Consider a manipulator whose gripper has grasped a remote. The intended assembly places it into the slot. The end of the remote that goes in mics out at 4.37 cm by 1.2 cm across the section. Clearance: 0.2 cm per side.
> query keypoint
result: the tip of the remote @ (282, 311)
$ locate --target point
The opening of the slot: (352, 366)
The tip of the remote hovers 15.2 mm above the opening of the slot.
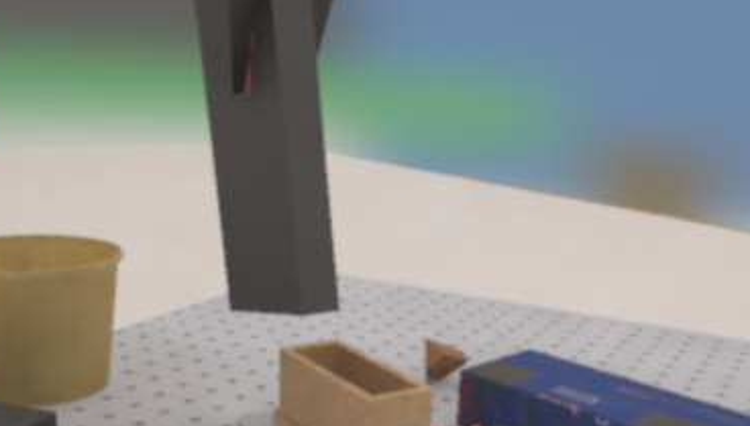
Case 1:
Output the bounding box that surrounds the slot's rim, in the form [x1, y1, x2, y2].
[290, 341, 420, 395]
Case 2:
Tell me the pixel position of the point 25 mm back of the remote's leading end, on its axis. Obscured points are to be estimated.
(273, 224)
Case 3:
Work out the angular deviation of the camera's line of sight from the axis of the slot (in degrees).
72
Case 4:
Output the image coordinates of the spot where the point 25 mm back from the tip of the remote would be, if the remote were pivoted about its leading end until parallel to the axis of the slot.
(282, 225)
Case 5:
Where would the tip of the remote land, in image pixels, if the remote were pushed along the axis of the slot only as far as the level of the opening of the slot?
(282, 360)
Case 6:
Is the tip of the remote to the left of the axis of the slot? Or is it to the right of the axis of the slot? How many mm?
20.6 mm left
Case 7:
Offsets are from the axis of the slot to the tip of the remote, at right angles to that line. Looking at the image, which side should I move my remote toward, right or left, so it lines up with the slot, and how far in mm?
Right, 20.6 mm
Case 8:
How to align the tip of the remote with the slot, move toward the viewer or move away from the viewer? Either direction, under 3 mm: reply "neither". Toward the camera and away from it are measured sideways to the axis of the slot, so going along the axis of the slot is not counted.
Toward
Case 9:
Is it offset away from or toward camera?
Away
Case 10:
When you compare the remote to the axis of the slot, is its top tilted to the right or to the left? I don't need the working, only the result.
Left
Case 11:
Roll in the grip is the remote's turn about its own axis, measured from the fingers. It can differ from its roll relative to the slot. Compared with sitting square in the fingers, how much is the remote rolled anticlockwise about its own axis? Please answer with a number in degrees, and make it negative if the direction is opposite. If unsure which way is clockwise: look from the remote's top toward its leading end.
0
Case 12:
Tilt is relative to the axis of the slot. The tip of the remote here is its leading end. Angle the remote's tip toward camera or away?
away
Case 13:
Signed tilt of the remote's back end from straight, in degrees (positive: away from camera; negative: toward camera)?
+10°
